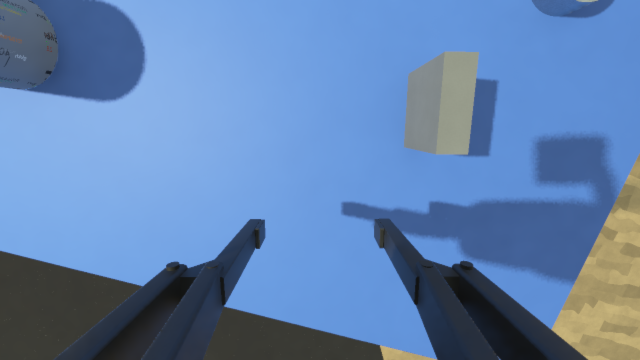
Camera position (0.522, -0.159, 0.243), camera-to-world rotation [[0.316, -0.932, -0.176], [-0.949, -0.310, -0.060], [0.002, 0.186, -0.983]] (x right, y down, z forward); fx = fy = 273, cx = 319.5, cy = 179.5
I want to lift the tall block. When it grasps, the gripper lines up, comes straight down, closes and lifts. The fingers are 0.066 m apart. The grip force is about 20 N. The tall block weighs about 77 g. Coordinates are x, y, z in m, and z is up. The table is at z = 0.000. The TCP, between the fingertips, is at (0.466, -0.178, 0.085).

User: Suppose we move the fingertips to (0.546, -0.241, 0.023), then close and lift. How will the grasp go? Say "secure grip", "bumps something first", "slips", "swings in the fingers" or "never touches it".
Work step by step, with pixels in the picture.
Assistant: Open fingertips: (385, 133) and (469, 133)
Their height above the table: 0.023 m
Way in: clear.
The fingers overlap it by 0.045 m from their tips.
Width at the pads: 0.020 m
Once gripped, the pads press on it head-on.
Weight: about 77 g
Center of mass: (434, 108), 0.018 m horizontally from the middle of where it's gripped
The pads can hold that.
Answer: secure grip

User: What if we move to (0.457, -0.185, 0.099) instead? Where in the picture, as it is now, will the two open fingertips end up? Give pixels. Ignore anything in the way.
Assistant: (267, 255) and (385, 255)

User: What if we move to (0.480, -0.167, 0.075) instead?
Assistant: (258, 196) and (362, 196)

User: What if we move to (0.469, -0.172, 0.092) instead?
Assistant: (254, 224) and (368, 224)

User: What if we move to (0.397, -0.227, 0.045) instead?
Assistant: (309, 305) and (391, 304)

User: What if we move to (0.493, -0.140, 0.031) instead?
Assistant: (242, 156) and (327, 156)

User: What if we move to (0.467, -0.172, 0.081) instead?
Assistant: (258, 220) and (364, 220)

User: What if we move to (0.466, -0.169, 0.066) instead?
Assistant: (257, 214) and (355, 213)

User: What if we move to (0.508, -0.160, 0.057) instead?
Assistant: (265, 150) and (363, 149)
